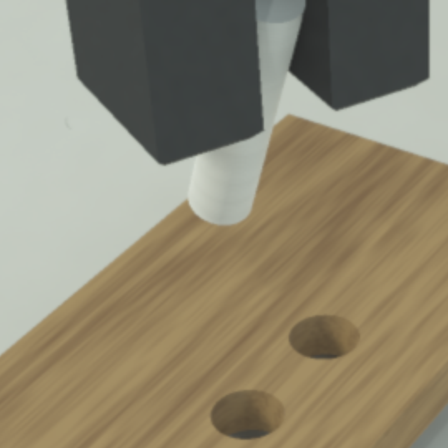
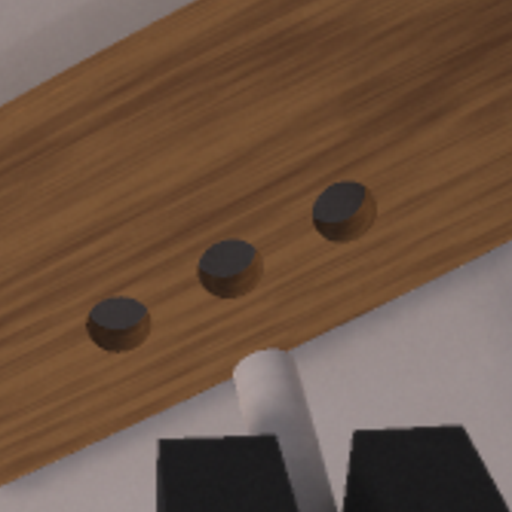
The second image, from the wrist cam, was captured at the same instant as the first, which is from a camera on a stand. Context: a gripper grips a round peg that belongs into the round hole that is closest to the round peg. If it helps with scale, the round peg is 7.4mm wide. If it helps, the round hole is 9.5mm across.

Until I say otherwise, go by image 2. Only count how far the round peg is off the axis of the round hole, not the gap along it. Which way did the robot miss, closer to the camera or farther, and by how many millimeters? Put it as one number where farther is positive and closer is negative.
-2.6 mm
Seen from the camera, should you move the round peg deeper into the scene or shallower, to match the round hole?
Deeper
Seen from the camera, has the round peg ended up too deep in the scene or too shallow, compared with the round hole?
Too shallow
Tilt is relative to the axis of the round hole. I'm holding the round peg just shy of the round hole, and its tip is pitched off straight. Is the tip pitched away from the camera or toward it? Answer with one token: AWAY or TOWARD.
TOWARD
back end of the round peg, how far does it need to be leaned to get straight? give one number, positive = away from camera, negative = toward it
-19.9°
